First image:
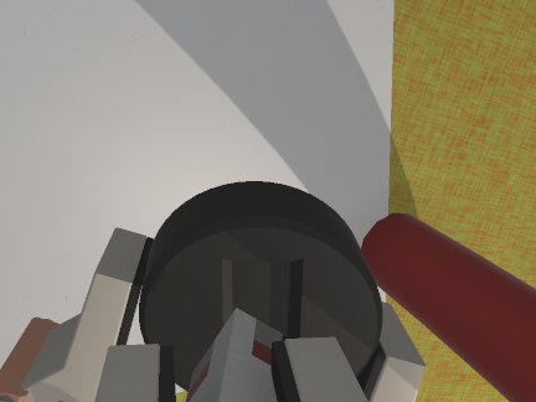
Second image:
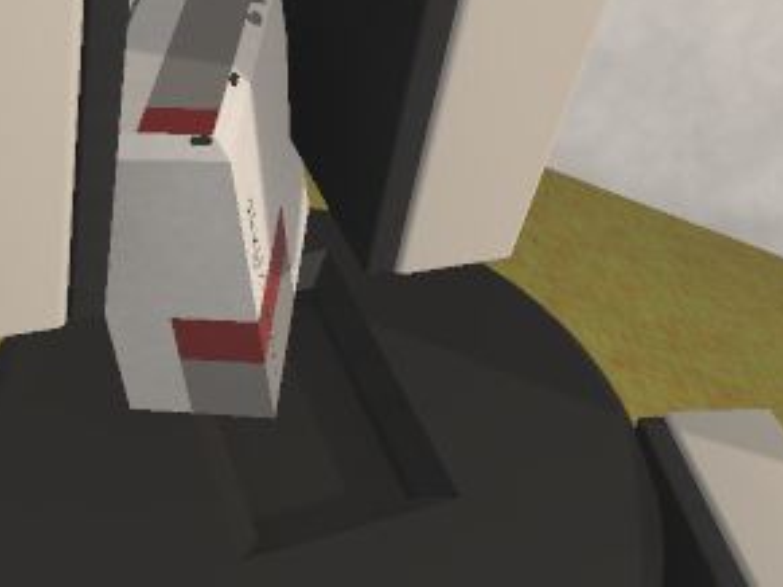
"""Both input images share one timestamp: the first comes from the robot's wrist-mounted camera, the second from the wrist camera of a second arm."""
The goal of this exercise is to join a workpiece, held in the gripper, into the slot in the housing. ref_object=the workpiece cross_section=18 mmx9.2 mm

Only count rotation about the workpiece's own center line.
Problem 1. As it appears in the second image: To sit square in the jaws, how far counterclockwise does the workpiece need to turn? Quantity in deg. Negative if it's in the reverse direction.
27.7
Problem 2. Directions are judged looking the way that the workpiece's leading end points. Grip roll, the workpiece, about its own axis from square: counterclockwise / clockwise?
clockwise
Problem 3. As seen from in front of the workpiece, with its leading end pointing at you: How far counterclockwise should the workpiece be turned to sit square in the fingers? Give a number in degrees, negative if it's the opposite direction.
-27.7
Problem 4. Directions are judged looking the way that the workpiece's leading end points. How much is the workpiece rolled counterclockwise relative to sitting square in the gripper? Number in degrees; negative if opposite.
-27.7
